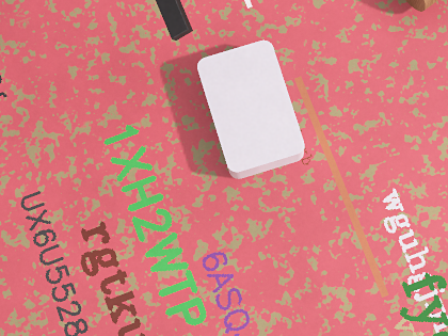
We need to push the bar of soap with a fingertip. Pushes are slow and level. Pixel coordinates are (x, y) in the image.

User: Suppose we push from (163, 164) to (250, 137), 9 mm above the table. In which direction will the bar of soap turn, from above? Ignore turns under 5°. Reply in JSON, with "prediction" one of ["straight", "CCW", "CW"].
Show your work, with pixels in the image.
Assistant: In the image, it goes mostly right.
The center of mass is at (251, 109).
The push's line passes below the center of mass.
Pushing right, below the center of mass, turns it counterclockwise.
Answer: {"prediction": "CCW"}
